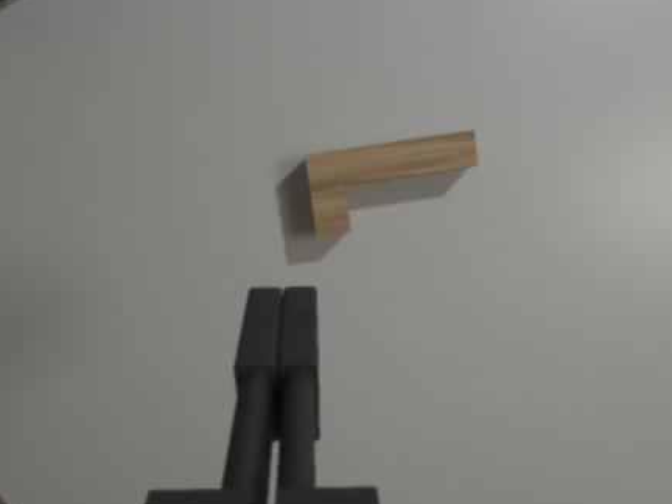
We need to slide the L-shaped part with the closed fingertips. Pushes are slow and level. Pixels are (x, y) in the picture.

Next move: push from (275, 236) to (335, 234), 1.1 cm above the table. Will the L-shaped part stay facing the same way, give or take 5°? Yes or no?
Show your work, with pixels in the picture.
In the picture, it goes mostly right.
The center of mass is at (376, 172).
The push's line passes below the center of mass.
Pushing right, below the center of mass, turns it counterclockwise.
Answer: No
